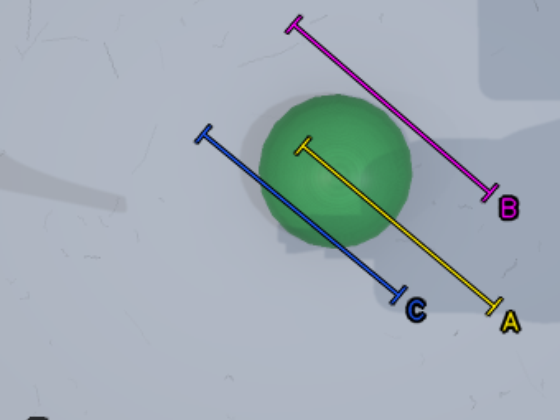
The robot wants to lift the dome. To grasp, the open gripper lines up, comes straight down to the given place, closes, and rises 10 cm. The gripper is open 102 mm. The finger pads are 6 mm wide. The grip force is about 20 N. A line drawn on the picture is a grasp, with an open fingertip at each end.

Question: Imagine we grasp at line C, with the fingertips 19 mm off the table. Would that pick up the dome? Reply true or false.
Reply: false
